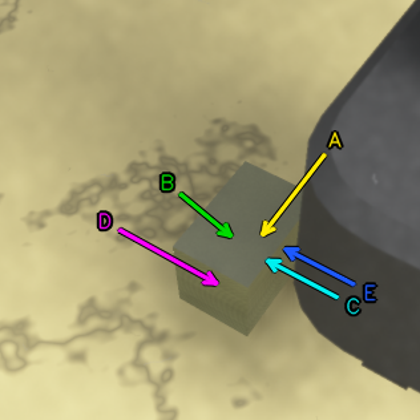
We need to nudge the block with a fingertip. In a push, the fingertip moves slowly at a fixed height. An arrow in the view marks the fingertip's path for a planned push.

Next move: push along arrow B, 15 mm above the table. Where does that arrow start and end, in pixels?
From [180, 194] to [230, 235]

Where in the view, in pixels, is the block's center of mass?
[246, 248]

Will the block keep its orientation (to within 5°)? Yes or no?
Yes
